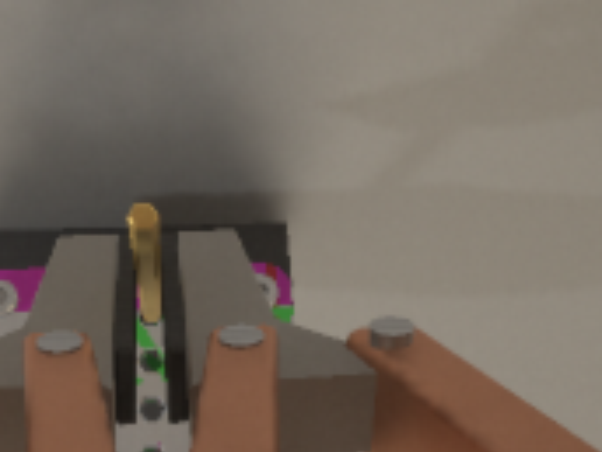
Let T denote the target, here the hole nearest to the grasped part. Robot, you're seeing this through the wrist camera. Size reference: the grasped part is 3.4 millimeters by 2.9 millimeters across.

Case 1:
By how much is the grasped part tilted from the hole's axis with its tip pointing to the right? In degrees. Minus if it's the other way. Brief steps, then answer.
Tip at x=152, y=312
50 mm back along its center line: x=144, y=230
If it were straight, that would be at x=148, y=171
The difference has a component of 5.5 px to the left
At about 8.86 px/mm, that's 5.5 / 8.86 = 0.6 mm
Its back end leans asin(0.6 / 50) = 1° that way, so its tip points to the right
=> 1

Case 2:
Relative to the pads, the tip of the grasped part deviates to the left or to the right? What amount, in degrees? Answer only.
Right, 1°

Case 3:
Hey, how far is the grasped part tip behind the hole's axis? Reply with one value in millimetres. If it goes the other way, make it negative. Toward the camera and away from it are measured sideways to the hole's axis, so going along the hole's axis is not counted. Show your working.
Tip at x=152, y=312, hole at x=150, y=314
Gap along the axis ≈ 2.0 mm
Pushed straight in, it lands at x=152, y=316
Its miss has a component of 2.9 px toward the viewer
Scale that way ≈ 5.91 px/mm
Offset = 2.9 / 5.91 = 0.5 mm
=> -0.5

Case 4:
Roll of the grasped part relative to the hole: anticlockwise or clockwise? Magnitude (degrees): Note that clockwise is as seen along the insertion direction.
Unclear from this view: somewhere between 15° clockwise and 26° anticlockwise. I'd look again from closer, or from another side.

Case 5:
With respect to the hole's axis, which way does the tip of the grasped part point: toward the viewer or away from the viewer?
Away

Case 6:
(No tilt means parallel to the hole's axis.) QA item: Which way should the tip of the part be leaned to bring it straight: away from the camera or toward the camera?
The tip should be leaned 8° toward the camera.
